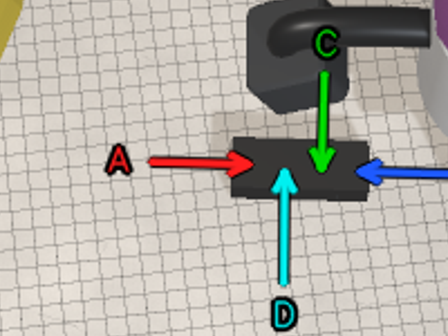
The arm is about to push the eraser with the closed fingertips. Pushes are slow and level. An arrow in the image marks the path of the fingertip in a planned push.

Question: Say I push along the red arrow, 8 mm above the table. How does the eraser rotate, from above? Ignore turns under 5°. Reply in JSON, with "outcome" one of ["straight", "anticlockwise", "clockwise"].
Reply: {"outcome": "straight"}
